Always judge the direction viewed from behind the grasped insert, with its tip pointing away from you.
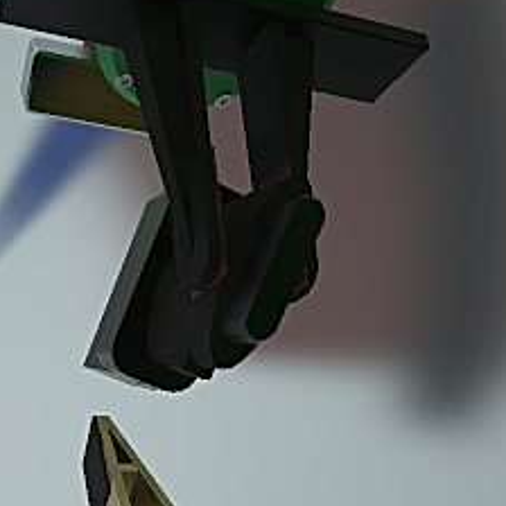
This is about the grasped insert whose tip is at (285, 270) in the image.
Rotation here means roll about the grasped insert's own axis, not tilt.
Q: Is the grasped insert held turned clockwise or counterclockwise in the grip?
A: counterclockwise
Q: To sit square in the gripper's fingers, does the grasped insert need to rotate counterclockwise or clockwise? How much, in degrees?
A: clockwise, 15°
